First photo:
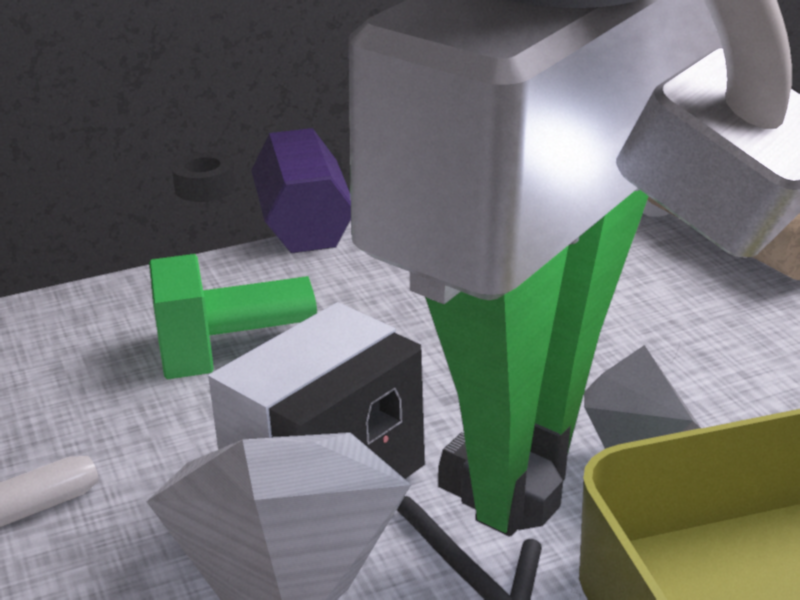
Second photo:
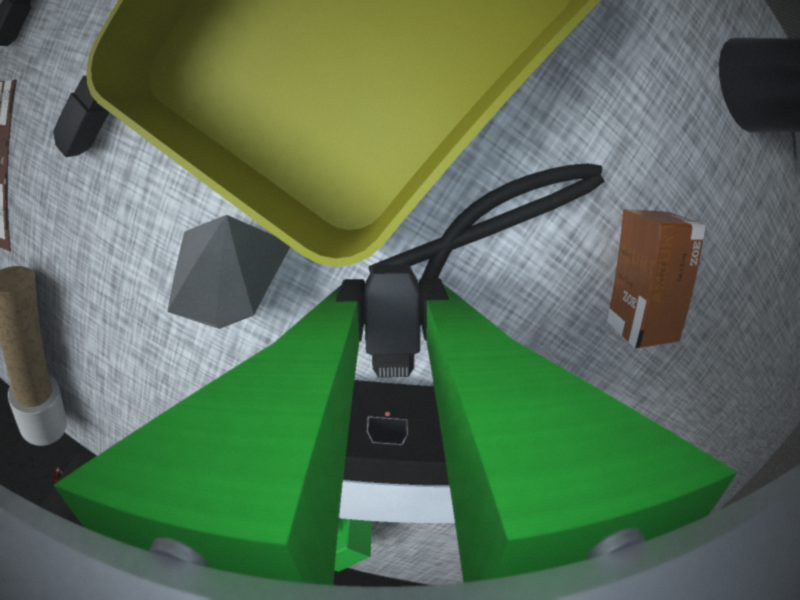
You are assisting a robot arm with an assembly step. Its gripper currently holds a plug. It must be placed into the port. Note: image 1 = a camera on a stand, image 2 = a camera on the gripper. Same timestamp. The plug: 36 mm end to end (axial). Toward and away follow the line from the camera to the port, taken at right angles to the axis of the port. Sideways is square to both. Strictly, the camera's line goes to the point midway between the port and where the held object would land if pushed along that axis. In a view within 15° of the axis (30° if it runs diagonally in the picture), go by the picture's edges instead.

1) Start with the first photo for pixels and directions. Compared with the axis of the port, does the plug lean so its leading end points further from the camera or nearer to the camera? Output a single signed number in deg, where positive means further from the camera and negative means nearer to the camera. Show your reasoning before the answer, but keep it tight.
If it were straight, the plug would be seen about 59° from end-on
It's seen about 66° from end-on
Its rear end leans 66 - 59 = 7° further from the camera, so its leading end points nearer to the camera
So: -7
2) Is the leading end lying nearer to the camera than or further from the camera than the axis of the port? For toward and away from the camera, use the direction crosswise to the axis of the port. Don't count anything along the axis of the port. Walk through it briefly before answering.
The first photo: leading end at (450, 457), port at (383, 414)
The second photo: leading end at (393, 367), port at (387, 430)
Let g be the gap along the axis, d the offset away from the first photo's camera, and s the offset downward in the first photo
s ≈ 2.4 mm
In the first photo it looks 24.4 mm out along the axis: 0.82 g + 0.57 d = 24.4
In the second photo it looks -0.9 mm across the axis (right is positive): -0.76 d + 0.65 s = -0.9
Solving: g = 27.5 mm, d = 3.2 mm
So: further
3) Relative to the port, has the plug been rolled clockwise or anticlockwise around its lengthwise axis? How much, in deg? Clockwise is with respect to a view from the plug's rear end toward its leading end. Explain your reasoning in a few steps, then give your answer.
Across its leading end, its midline runs from (450, 474) to (451, 440)
Matched to the port, that would run from (450, 474) to (451, 440)
So it's rolled about 0°
So: 0°
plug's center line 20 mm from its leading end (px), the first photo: (506, 482)
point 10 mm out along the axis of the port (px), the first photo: (407, 426)
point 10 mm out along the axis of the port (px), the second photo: (390, 411)
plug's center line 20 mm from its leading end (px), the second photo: (392, 315)
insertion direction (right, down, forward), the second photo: [-0.11, 0.91, 0.40]
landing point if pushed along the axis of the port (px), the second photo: (386, 423)
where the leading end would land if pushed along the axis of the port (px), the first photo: (385, 423)
